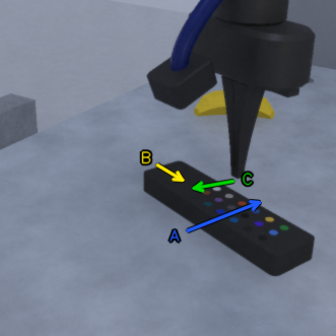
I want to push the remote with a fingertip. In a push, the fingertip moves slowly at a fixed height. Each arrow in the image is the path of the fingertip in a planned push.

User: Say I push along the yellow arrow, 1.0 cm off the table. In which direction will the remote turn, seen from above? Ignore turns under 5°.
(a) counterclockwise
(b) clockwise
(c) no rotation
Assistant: c
